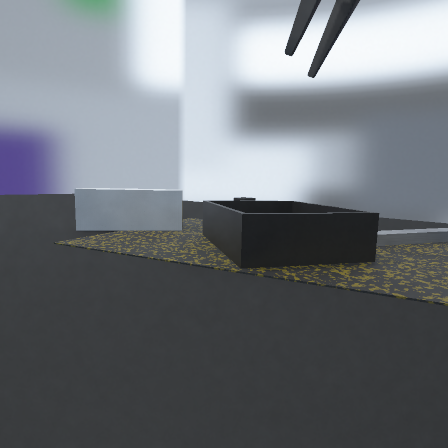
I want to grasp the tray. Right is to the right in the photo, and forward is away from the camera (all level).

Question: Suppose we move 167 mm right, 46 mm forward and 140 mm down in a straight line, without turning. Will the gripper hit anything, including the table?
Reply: No.
